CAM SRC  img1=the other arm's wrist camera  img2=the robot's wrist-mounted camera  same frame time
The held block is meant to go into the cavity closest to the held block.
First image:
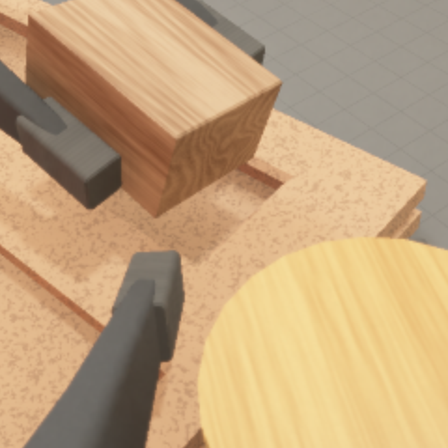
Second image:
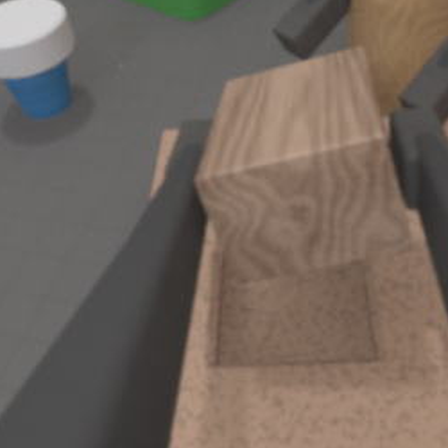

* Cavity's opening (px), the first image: (177, 179)
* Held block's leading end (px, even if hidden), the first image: (140, 130)
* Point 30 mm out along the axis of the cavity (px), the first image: (160, 94)
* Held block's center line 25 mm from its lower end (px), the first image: (158, 49)
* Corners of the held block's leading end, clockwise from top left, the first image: (27, 101), (129, 59), (250, 158), (154, 217)
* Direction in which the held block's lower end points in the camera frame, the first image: [-0.24, 0.64, 0.73]
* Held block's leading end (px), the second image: (321, 201)
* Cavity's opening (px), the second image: (291, 266)
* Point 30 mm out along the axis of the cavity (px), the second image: (283, 183)
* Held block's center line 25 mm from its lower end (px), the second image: (290, 104)
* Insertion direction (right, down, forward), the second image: [0.09, 0.78, 0.61]
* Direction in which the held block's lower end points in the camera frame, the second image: [0.30, 0.88, 0.36]
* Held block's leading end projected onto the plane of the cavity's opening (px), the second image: (324, 266)
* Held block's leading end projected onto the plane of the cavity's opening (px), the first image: (156, 196)
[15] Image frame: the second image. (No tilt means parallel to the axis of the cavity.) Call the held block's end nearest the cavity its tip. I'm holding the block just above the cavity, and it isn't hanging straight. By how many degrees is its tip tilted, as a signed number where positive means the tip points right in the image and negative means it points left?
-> 12.5°
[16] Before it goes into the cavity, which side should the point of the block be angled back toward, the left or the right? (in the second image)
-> It should be angled back toward the left.
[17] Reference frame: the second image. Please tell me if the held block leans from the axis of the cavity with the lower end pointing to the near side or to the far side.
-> Near side
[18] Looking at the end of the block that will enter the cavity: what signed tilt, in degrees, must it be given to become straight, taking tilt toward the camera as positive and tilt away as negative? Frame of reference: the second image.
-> -15.2°
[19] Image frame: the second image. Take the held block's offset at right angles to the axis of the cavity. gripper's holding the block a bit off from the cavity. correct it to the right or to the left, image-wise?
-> to the left
